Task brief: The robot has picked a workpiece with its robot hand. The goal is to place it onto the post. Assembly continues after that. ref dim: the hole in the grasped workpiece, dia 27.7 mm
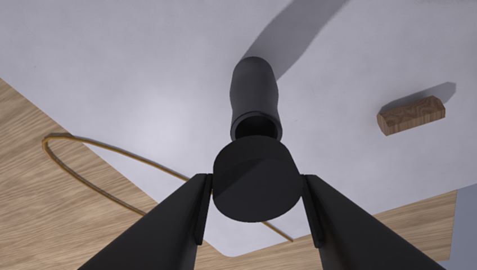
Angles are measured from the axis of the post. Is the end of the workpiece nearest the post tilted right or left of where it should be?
left

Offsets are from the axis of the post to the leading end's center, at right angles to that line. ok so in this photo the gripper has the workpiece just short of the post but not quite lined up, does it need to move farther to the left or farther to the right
farther to the right

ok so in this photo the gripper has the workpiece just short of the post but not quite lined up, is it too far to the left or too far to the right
too far to the left
